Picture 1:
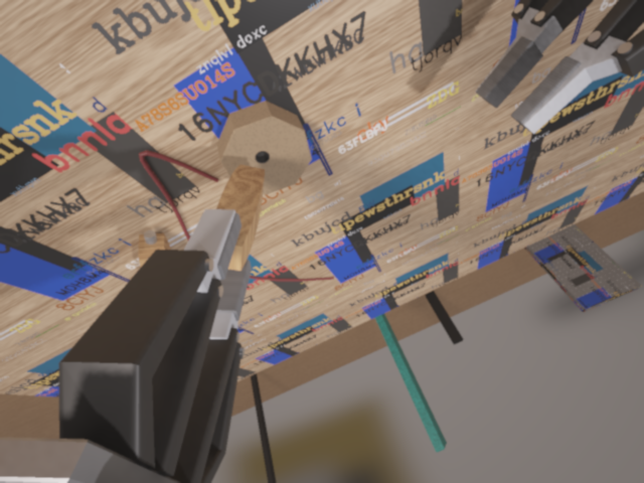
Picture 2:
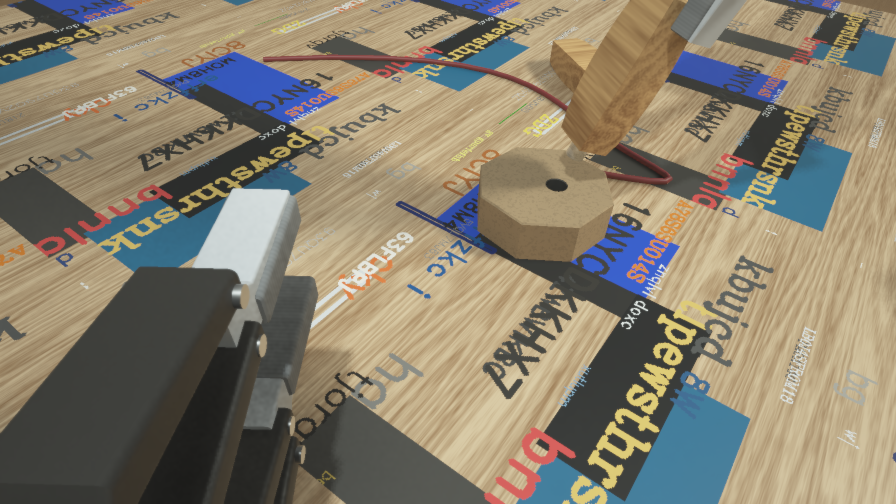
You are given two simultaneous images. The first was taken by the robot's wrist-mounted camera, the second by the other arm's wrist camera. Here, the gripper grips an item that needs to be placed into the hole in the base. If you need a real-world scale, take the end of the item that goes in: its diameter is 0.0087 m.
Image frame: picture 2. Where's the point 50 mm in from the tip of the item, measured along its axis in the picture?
(635, 58)

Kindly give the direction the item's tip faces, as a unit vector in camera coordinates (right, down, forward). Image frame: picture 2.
[-0.38, 0.72, 0.58]

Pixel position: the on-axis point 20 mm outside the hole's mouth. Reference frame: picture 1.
(268, 175)

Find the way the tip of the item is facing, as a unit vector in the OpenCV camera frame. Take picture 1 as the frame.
[0.02, -0.71, 0.71]

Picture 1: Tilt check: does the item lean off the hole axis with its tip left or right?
Right

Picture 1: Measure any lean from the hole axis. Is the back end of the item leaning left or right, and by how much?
Left, 18°

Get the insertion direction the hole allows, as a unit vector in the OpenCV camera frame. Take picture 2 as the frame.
[-0.04, 0.74, 0.67]

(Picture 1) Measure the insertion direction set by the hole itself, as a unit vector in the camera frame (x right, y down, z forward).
[-0.31, -0.75, 0.58]

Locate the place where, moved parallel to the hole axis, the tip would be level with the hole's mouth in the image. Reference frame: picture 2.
(568, 178)

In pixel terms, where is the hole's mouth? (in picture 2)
(556, 184)

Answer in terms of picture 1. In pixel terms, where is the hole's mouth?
(262, 157)

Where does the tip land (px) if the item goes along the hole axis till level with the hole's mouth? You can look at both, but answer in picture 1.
(250, 160)

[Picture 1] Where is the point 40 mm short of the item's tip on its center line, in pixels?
(241, 209)

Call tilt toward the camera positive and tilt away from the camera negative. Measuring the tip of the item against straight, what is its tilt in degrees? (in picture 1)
-9°

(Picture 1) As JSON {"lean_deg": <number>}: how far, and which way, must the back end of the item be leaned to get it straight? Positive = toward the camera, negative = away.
{"lean_deg": -9}

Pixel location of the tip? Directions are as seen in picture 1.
(253, 172)

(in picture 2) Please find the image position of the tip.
(573, 156)
